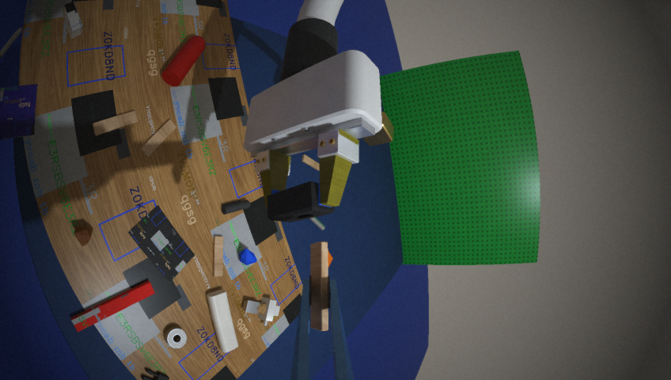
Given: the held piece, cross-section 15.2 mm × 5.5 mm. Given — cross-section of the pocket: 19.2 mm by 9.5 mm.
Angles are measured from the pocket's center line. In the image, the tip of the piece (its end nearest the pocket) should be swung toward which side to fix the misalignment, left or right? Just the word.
left

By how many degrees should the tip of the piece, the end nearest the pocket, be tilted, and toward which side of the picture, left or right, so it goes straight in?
5° to the left

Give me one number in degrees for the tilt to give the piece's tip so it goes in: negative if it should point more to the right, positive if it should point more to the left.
+5°

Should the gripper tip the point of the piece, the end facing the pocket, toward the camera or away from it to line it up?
Toward the camera

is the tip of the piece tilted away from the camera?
yes

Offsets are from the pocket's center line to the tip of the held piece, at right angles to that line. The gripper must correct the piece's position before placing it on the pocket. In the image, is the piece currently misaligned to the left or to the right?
To the right

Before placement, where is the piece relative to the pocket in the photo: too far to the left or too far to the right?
It's too far to the right.

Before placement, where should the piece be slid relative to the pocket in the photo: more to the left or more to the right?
It should be slid more to the left.
